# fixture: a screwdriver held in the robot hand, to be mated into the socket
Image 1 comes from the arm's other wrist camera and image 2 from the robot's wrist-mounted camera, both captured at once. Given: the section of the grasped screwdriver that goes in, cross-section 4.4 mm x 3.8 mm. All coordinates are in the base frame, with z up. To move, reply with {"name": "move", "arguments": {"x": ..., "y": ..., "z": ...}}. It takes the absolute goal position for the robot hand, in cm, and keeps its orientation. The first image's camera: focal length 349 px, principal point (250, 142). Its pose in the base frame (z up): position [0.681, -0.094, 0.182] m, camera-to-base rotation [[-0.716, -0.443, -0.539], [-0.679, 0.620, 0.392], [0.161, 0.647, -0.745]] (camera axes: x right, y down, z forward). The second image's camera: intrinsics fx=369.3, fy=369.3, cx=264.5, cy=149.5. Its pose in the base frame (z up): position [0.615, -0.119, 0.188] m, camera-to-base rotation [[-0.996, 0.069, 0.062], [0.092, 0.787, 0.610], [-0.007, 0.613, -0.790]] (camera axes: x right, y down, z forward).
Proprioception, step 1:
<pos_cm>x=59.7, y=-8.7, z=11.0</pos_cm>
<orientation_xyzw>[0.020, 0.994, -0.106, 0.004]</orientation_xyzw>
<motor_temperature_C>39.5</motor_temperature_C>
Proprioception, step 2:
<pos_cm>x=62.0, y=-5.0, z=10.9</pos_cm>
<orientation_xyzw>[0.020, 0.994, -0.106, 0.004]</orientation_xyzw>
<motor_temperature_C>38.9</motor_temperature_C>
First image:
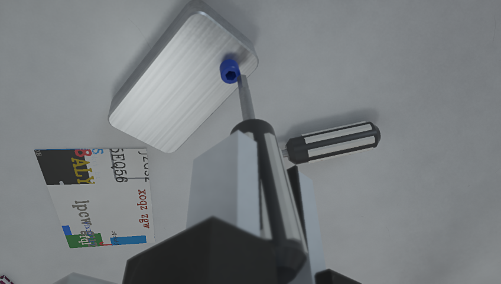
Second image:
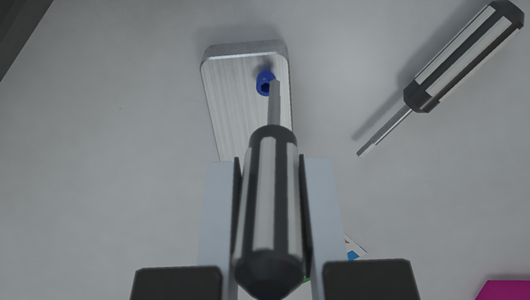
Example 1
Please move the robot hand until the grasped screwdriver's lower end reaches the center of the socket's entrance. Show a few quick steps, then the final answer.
Now at x=62.0, y=-5.0, z=10.9
Move by x=0.4, y=0.2, z=-0.2
x: 62.0 + 0.4 = 62.4
y: -5.0 + 0.2 = -4.8
z: 10.9 - 0.2 = 10.7
=> {"name": "move", "arguments": {"x": 62.4, "y": -4.8, "z": 10.7}}
